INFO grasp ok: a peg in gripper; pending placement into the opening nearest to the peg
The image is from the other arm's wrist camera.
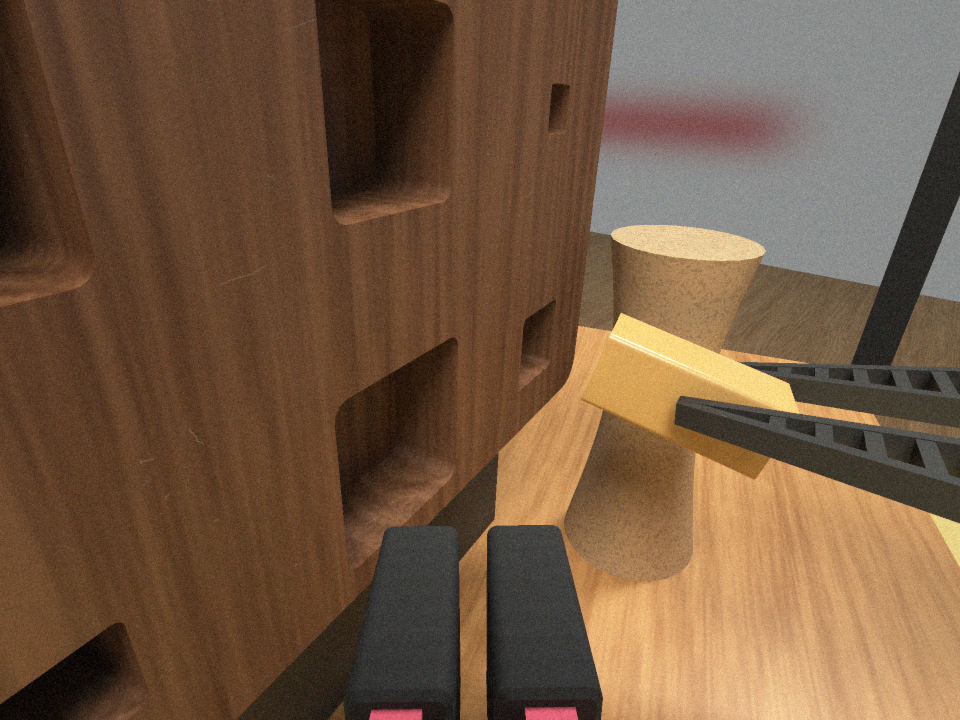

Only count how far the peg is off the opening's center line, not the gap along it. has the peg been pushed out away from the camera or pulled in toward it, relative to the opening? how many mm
pushed out away from the camera, 5 mm
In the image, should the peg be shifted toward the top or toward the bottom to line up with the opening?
Toward the bottom
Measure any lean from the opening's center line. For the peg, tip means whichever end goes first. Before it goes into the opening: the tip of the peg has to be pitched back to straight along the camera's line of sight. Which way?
Away from the lens
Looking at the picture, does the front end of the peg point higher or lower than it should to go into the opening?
higher
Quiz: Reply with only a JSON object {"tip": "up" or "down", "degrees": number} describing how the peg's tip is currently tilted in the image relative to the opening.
{"tip": "up", "degrees": 9}
